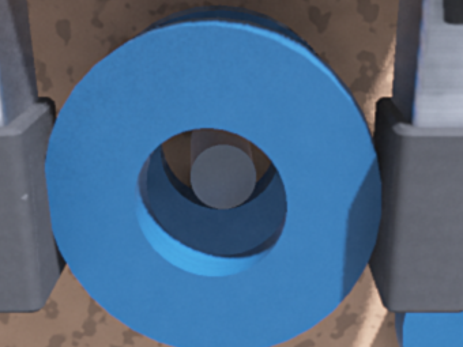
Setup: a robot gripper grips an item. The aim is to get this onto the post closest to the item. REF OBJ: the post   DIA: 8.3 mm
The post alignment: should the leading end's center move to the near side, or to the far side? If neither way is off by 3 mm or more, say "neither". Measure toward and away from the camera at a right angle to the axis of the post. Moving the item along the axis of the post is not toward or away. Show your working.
Leading end at [218, 187], post at [223, 177]
Gap along the axis ≈ 9.4 mm
Pushed straight on, it lands at [216, 164]
Its miss has a component of 13.3 px to the near side
Scale that way ≈ 7.8 px/mm
Offset = 13.3 / 7.8 = 1.7 mm
Final answer: neither
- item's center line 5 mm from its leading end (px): [212, 201]
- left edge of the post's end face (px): [190, 180]
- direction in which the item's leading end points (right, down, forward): [0.10, -0.47, 0.88]
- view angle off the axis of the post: 17°
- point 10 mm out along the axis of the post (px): [226, 202]
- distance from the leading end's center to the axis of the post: 1.9 mm
